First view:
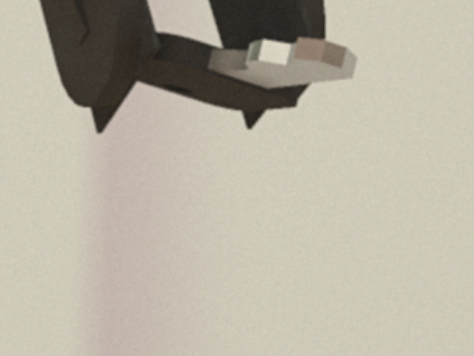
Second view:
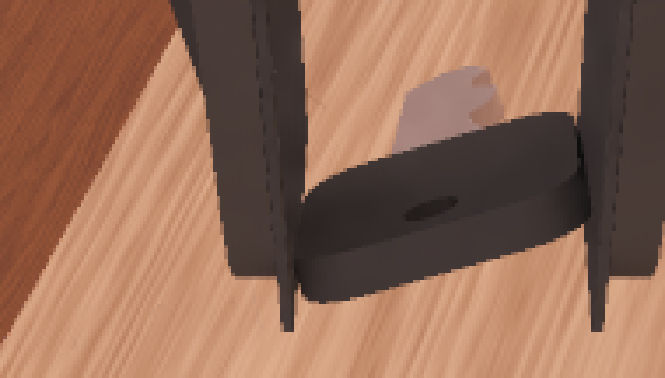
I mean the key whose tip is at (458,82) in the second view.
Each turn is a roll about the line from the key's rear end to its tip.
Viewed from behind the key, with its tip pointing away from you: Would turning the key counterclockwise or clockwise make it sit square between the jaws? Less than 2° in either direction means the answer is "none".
clockwise
